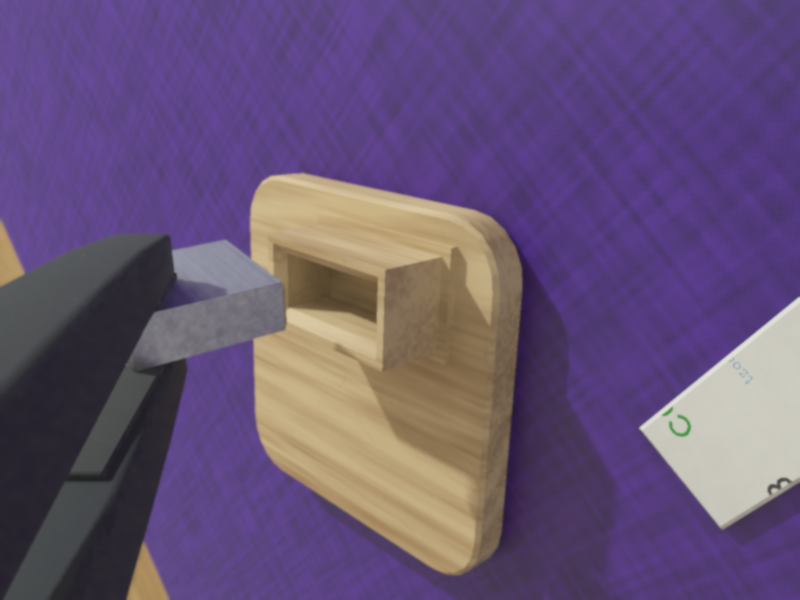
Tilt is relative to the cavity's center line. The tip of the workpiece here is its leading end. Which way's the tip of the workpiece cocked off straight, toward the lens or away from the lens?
Toward
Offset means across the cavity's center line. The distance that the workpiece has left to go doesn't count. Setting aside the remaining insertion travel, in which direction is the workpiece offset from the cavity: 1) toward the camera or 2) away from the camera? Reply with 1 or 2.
1
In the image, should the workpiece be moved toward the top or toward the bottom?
Bottom
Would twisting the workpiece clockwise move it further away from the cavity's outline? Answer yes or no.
Yes
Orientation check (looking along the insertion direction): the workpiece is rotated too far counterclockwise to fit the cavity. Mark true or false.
False
